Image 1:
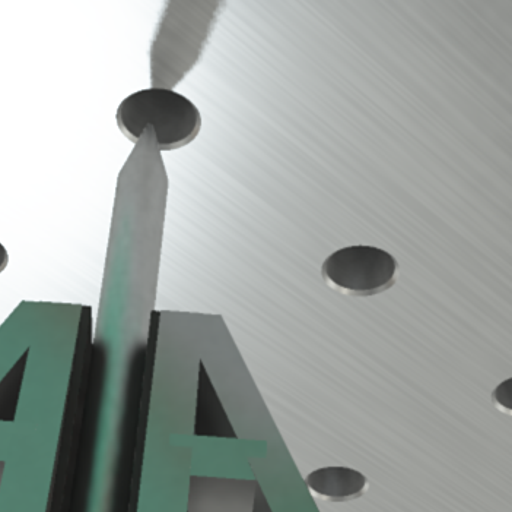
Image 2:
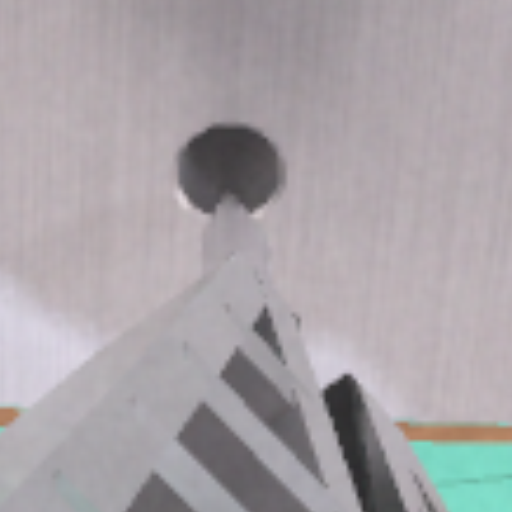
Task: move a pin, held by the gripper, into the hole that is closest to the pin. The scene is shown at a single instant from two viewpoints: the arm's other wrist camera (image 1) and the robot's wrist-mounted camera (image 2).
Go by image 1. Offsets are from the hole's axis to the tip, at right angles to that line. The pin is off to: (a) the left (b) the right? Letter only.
a

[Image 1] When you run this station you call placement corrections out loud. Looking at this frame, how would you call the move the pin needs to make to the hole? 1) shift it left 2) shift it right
2

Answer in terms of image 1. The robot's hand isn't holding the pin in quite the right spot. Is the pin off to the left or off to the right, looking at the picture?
It's off to the left.
